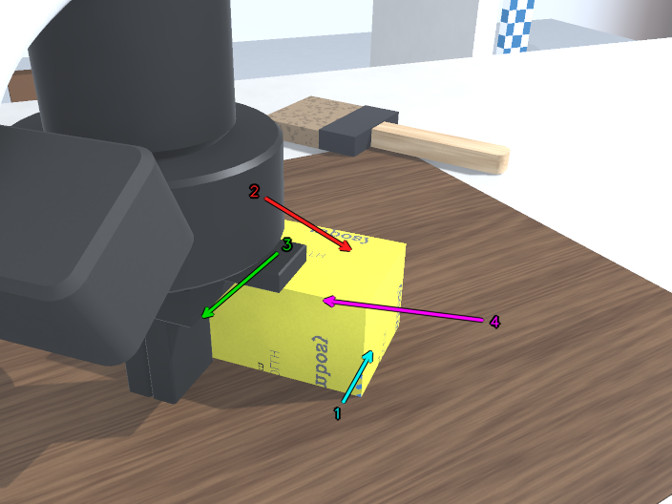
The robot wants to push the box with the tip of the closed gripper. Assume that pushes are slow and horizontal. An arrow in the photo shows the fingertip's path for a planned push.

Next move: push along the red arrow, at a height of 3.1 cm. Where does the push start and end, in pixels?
From [266, 198] to [349, 249]

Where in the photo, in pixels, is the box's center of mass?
[295, 296]

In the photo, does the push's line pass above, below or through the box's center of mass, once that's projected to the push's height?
Above it

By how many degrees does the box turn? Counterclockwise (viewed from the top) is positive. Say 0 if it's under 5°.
-10
